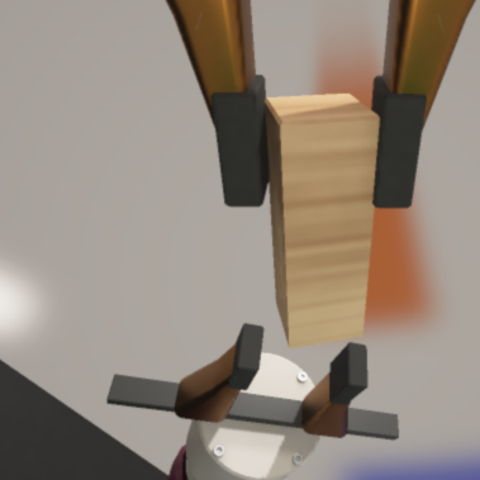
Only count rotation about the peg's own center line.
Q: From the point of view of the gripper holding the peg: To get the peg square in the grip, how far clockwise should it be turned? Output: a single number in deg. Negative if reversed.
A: 14.6
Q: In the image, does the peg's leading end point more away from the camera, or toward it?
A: Away
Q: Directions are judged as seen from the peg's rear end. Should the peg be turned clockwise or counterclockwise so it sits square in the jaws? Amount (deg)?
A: Clockwise, 14.6°
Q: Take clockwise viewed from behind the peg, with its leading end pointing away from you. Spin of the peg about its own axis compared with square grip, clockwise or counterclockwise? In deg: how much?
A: Counterclockwise, 14.6°
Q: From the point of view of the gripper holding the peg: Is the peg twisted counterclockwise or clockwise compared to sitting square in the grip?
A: Counterclockwise
